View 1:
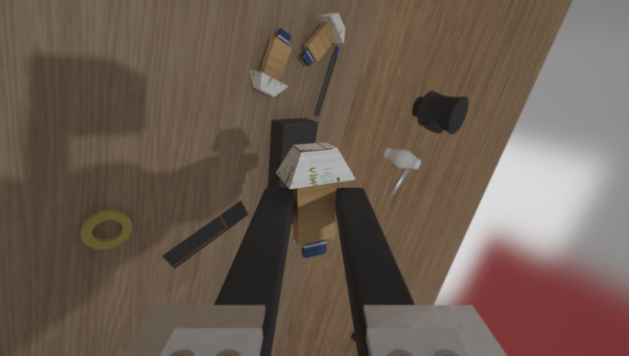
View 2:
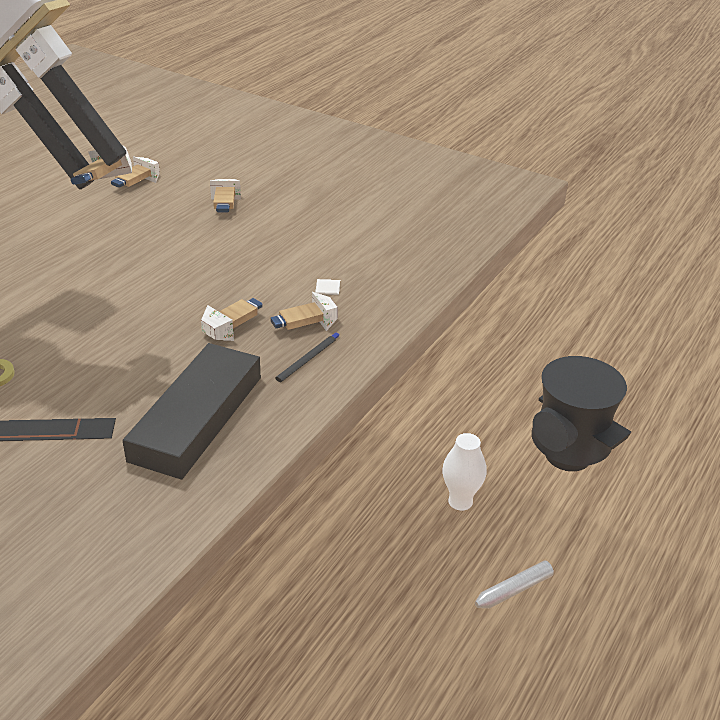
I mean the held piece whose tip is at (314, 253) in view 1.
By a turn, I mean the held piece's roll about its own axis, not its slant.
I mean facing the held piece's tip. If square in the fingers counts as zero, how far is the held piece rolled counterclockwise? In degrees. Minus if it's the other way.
-22
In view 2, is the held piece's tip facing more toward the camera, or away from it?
toward
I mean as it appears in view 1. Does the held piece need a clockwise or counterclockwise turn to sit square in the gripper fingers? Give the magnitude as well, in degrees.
clockwise, 22 degrees
